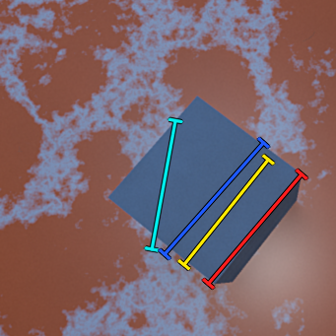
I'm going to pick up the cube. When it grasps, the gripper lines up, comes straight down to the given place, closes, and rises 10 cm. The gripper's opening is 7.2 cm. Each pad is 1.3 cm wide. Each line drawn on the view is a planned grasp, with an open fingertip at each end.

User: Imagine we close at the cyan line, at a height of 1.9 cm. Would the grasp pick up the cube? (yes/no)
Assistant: no
